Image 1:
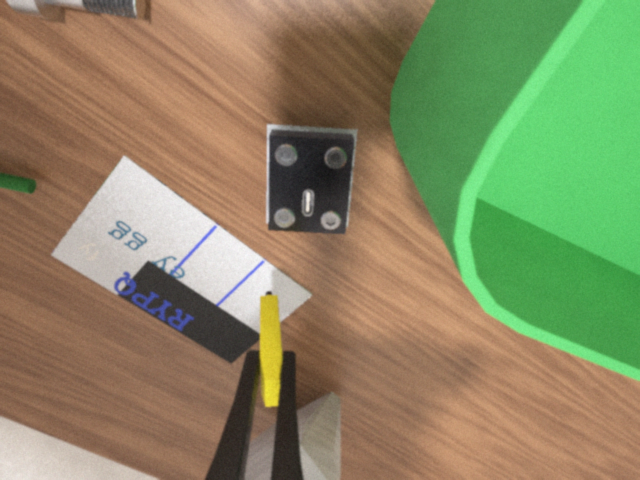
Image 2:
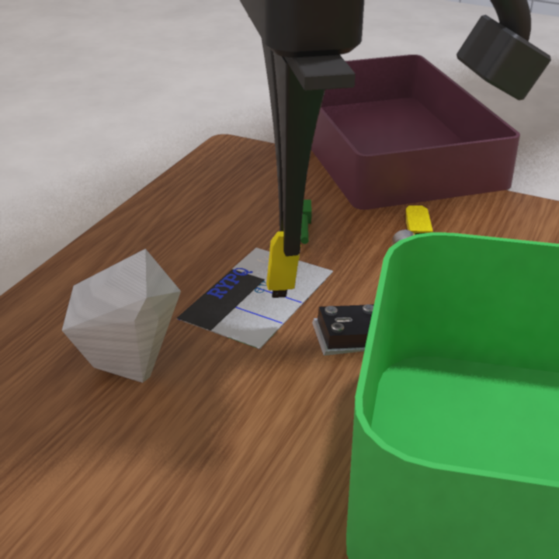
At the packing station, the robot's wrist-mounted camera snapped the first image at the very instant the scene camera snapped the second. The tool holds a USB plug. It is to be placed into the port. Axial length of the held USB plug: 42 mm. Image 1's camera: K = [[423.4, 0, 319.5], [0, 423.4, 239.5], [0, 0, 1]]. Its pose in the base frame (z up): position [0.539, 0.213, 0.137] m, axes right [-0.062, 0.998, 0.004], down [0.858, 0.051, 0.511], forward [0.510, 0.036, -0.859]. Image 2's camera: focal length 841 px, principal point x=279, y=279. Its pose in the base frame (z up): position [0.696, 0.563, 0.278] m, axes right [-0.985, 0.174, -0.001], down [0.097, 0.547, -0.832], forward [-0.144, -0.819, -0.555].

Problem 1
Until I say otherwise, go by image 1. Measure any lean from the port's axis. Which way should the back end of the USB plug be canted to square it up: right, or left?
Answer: It should be canted left.
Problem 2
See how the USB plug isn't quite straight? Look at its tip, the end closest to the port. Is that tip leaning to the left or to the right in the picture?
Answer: Left
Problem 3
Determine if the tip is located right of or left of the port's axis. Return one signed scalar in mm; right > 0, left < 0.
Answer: -9.1
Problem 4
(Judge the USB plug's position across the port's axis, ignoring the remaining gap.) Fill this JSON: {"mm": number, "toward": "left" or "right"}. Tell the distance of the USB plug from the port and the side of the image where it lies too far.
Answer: {"mm": 9.1, "toward": "left"}
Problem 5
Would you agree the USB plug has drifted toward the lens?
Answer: No
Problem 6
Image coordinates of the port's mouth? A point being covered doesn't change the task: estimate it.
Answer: x=308, y=203
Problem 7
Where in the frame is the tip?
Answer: x=268, y=300
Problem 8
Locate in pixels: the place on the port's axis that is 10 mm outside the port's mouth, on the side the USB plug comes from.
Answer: x=307, y=214
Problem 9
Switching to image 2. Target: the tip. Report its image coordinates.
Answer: x=279, y=296
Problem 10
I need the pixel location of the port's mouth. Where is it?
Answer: x=343, y=319
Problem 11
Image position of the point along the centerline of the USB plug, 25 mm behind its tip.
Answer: x=283, y=260
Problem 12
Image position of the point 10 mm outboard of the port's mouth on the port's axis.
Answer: x=345, y=304
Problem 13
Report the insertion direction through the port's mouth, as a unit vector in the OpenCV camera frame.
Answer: [-0.08, 0.84, 0.54]
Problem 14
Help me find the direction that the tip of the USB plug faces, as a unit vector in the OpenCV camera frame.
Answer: [-0.09, 0.77, 0.64]
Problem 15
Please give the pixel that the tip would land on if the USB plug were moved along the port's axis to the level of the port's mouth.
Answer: x=277, y=309
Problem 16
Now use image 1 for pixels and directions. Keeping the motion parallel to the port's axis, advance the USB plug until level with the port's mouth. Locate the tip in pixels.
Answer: x=271, y=287
